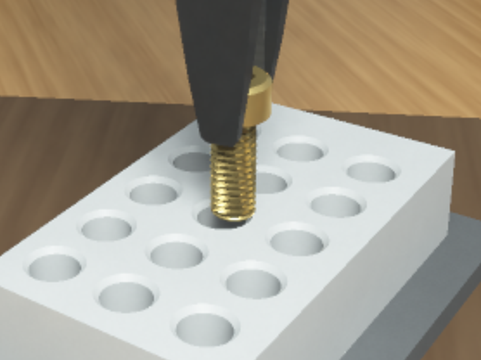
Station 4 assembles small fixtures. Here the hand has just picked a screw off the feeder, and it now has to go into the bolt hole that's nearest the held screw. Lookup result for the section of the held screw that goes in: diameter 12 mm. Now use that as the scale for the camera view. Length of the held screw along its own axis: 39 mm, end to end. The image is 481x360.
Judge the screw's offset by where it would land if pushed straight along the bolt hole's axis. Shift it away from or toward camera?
Toward
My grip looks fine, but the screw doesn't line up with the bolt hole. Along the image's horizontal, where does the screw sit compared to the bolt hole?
To the right of it.
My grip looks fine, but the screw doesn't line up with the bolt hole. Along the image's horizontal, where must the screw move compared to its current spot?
To the left of it.
